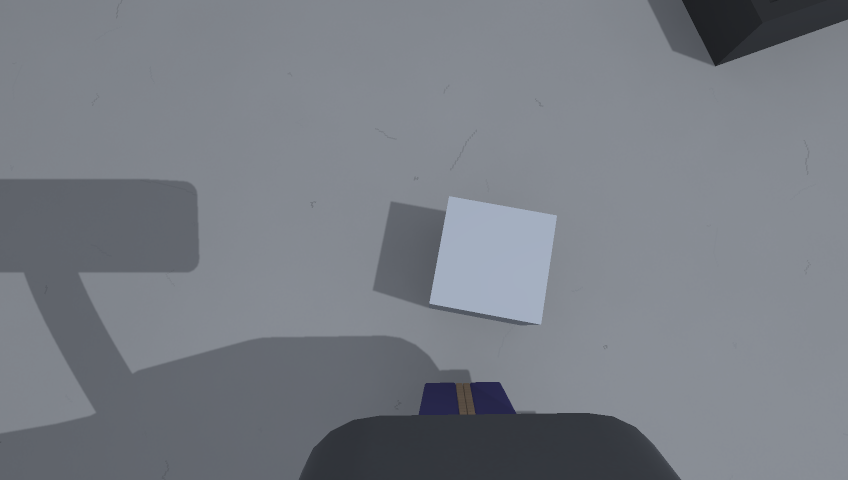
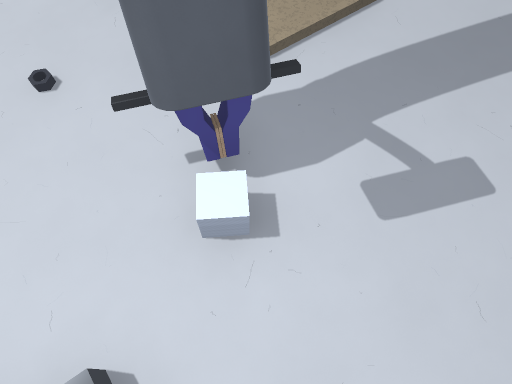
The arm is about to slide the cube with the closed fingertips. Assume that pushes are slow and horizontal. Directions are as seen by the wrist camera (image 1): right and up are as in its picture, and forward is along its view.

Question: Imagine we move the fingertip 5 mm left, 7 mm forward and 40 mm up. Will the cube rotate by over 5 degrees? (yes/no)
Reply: yes

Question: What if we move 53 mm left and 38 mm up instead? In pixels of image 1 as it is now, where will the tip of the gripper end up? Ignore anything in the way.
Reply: (289, 290)
